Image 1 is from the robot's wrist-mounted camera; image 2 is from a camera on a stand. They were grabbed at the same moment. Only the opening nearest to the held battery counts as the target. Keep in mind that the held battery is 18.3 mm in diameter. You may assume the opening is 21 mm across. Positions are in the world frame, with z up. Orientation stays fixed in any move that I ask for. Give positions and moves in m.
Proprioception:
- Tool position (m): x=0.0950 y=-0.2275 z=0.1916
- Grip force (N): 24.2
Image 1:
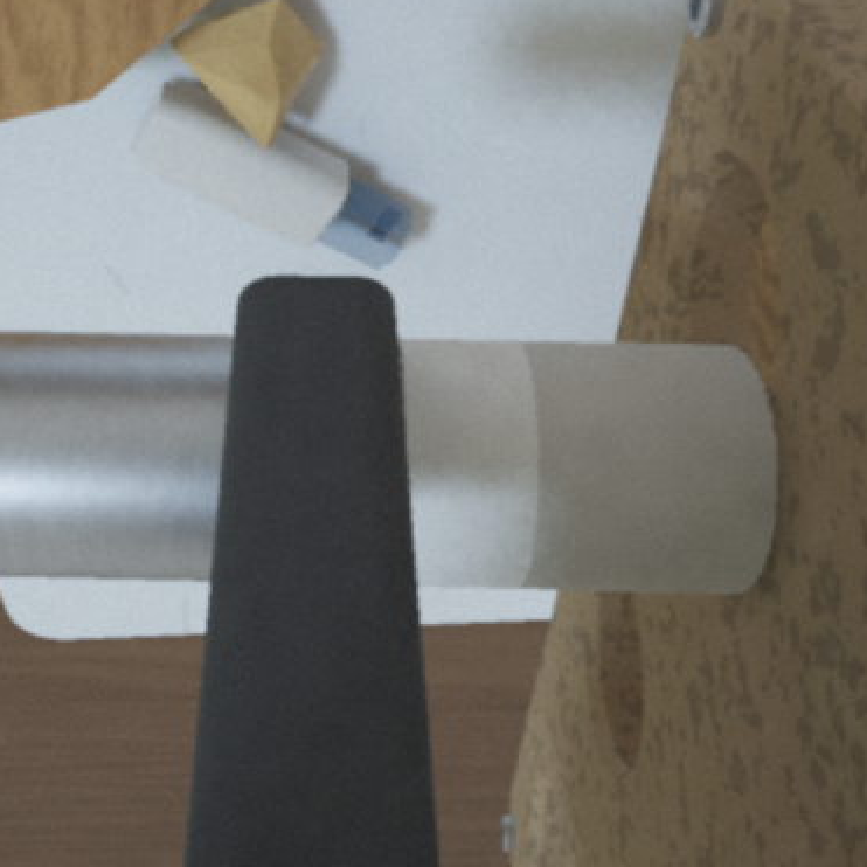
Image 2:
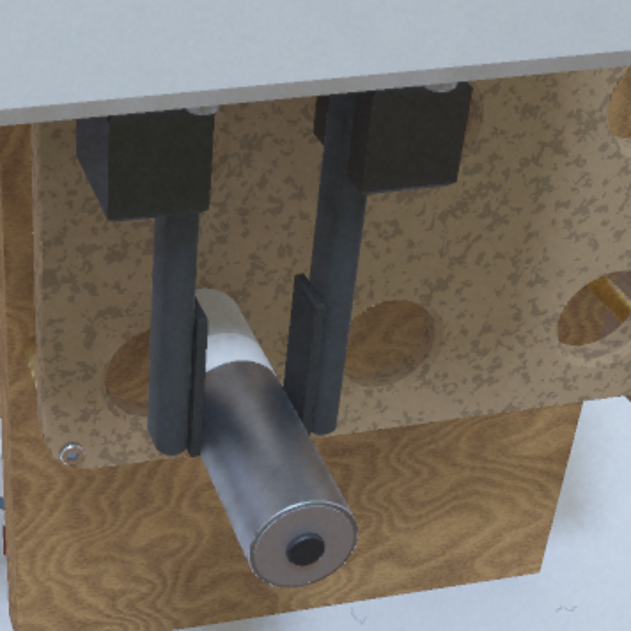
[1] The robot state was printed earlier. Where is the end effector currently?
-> x=0.0950 y=-0.2275 z=0.1916
